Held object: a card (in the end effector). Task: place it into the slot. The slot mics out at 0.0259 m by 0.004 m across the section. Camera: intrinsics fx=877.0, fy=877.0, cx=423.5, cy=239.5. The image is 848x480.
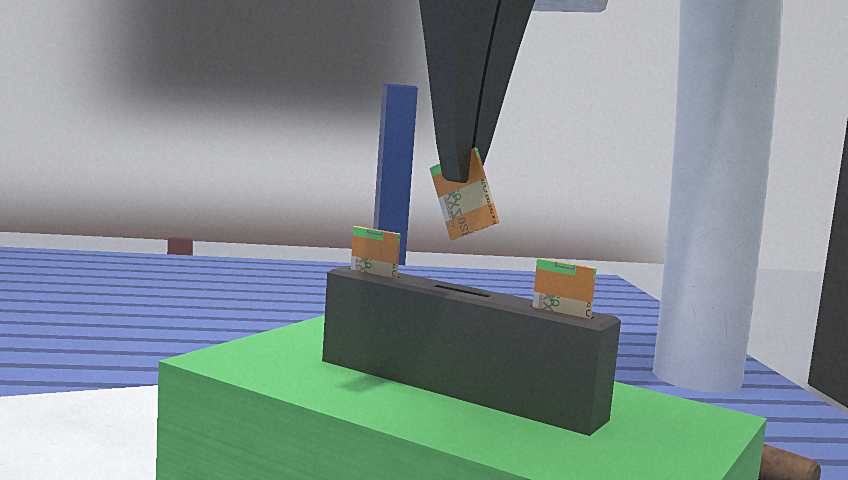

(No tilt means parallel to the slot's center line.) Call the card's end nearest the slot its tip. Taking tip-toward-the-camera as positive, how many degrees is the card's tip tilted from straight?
16 degrees
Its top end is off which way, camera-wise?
Away from the camera.
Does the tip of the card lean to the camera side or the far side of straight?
It leans to the camera side, by 16°.
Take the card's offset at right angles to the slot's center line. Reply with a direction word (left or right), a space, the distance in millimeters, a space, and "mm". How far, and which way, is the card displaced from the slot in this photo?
right 3.3 mm
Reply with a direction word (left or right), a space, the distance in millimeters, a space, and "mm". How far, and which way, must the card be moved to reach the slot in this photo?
left 3.3 mm
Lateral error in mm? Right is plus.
3.3 mm
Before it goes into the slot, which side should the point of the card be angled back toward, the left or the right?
It should be angled back toward the left.
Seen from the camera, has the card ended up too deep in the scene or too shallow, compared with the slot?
Too shallow
